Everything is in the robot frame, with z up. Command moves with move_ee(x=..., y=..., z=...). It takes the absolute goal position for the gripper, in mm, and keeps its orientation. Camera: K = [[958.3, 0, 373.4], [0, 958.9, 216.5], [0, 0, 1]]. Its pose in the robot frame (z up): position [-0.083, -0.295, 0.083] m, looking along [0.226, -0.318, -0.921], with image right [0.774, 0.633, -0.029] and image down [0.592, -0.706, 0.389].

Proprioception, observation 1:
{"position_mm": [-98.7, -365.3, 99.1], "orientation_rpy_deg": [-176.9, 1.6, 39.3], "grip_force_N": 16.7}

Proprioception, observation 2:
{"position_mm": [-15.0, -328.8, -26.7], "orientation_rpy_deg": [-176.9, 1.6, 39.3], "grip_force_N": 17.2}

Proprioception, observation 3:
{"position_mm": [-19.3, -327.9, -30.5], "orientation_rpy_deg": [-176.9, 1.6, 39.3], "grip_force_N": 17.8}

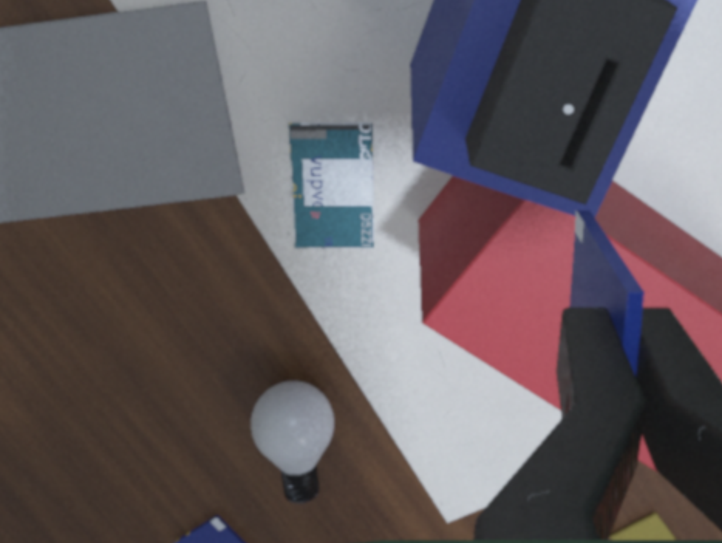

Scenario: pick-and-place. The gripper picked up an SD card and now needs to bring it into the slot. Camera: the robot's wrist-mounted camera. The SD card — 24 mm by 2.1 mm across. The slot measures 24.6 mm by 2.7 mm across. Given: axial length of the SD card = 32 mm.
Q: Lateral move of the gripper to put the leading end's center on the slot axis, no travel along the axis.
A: move_ee(x=-16.4, y=-313.3, z=-30.5)
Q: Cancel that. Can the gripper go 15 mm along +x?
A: move_ee(x=-4.3, y=-327.9, z=-30.5)
